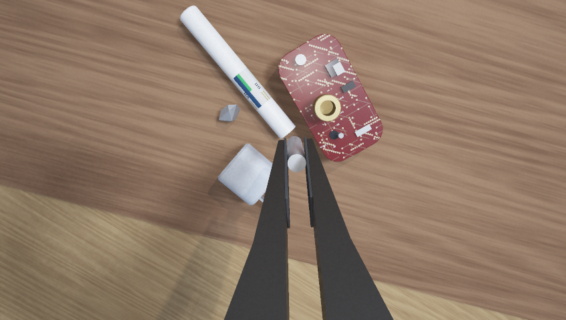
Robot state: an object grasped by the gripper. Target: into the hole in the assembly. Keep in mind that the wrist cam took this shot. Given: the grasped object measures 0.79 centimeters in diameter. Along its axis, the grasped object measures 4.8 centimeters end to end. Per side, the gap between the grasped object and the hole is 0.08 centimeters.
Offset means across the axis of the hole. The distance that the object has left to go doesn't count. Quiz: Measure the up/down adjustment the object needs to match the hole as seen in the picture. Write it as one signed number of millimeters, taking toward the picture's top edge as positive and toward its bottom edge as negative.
+17.7 mm

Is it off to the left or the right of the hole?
left
